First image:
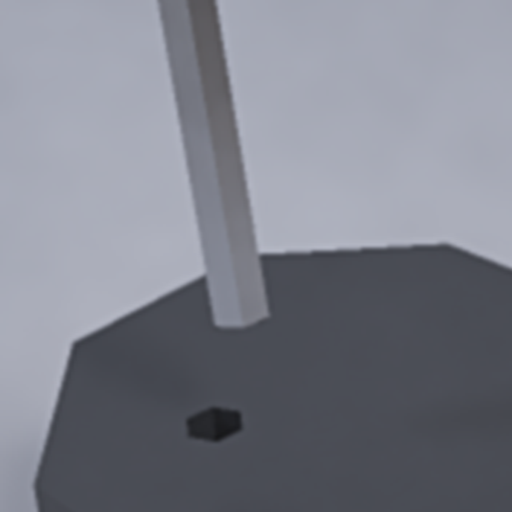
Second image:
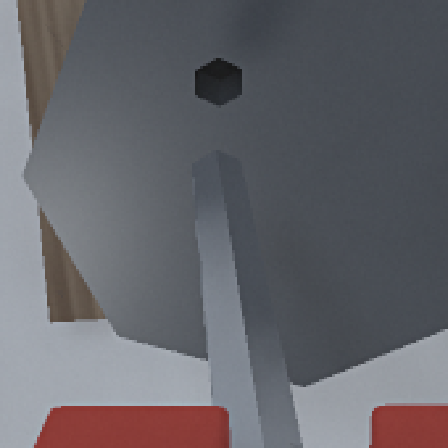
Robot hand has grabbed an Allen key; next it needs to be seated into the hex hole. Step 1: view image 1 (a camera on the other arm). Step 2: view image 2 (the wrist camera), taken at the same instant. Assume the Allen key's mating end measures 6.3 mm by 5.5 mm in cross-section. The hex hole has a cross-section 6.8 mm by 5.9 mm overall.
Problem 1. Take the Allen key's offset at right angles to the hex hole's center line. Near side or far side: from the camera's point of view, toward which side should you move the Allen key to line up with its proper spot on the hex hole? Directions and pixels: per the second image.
Near side
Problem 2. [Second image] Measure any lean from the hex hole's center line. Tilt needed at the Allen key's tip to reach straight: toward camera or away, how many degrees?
Toward, 7°
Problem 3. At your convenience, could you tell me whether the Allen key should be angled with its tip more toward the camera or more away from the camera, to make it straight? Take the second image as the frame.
Toward
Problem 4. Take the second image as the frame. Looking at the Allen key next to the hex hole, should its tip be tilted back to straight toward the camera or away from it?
Its tip should be tilted back toward the camera.
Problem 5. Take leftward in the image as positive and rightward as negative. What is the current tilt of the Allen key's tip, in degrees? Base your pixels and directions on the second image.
4°
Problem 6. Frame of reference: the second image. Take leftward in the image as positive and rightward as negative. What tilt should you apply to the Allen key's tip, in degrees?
-4°
